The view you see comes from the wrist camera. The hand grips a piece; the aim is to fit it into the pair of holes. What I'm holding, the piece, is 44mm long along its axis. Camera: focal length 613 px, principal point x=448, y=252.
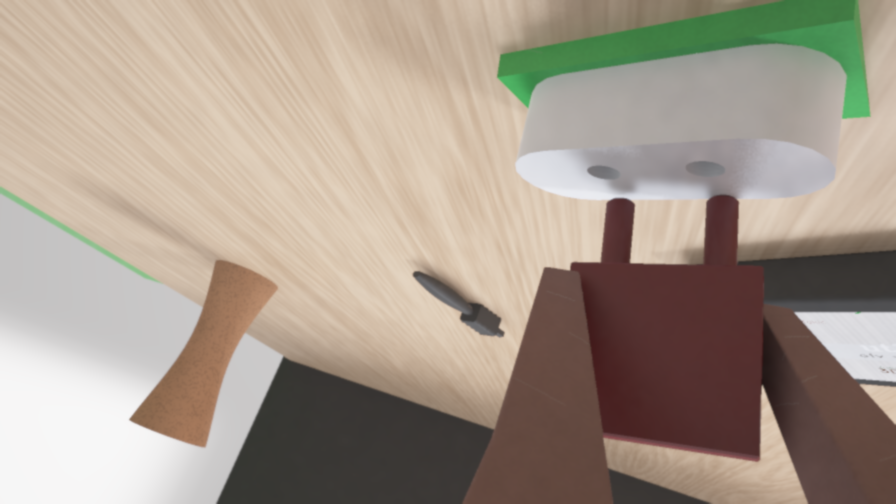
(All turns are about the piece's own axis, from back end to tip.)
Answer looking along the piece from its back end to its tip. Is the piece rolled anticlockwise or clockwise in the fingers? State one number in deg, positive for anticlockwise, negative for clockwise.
28

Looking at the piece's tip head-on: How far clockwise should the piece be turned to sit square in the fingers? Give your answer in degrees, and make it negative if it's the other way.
-28
